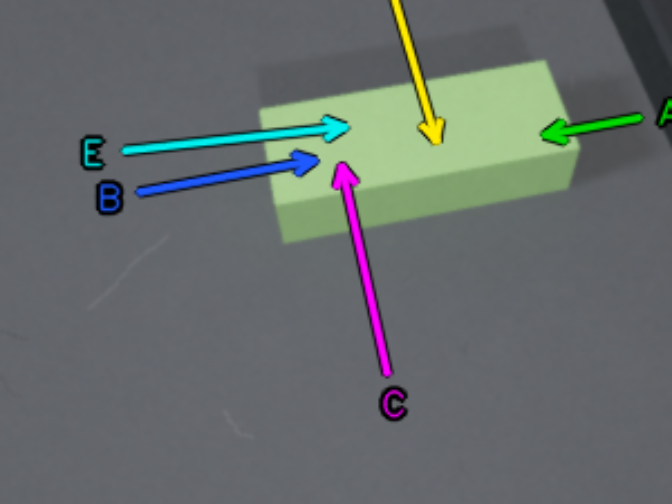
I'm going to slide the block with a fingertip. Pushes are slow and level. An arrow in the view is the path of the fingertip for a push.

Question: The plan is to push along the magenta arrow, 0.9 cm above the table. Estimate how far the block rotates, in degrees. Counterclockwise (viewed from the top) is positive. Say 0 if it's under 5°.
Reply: -25

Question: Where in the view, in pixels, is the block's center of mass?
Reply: (417, 150)

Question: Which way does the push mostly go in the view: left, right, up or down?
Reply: up

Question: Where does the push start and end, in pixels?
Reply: From (387, 373) to (341, 166)
